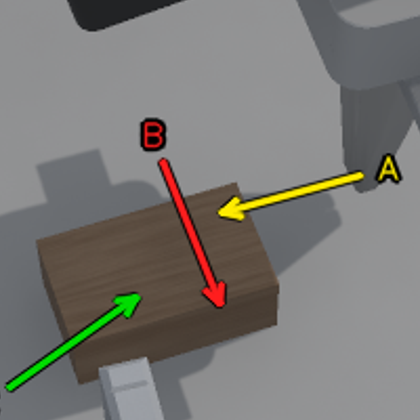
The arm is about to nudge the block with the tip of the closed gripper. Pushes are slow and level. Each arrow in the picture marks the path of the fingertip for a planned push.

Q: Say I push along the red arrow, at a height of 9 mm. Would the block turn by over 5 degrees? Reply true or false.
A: true
